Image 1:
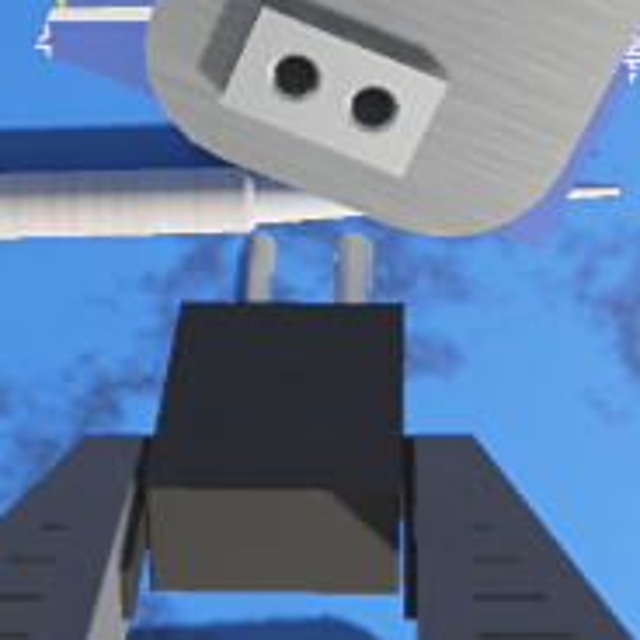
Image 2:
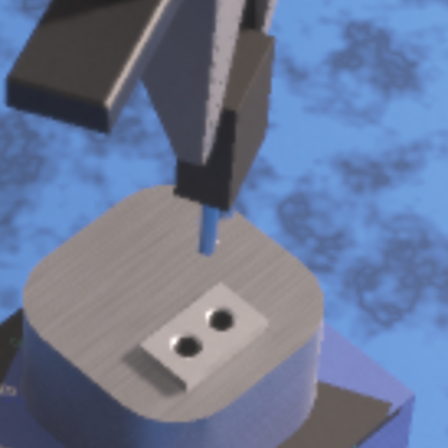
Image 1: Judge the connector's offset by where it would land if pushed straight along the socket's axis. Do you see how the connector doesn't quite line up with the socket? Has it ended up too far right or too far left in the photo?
It's ended up too far left.
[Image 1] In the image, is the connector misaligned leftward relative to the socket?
Yes
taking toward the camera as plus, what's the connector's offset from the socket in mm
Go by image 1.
-1 mm
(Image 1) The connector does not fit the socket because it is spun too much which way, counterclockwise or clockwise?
counterclockwise
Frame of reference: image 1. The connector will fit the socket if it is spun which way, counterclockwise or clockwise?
clockwise
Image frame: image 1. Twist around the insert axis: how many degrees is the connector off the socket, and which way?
24°, counterclockwise
